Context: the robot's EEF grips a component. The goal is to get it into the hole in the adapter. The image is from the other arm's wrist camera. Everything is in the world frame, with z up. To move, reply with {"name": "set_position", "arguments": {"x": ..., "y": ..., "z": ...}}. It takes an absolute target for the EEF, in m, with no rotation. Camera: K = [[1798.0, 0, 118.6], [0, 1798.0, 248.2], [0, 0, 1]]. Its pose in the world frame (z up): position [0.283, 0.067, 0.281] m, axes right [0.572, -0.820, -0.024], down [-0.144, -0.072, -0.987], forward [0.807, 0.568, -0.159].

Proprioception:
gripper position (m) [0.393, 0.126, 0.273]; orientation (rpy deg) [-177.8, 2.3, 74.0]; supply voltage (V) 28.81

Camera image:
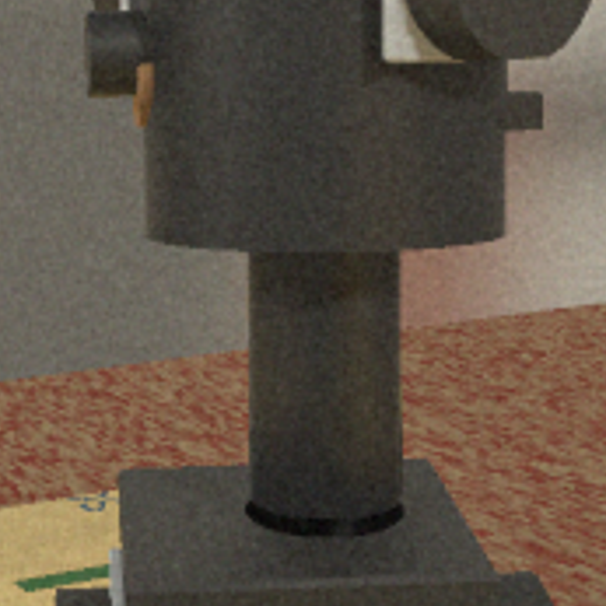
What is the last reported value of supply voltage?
28.81 V

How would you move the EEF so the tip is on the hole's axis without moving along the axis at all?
{"name": "set_position", "arguments": {"x": 0.393, "y": 0.126, "z": 0.273}}
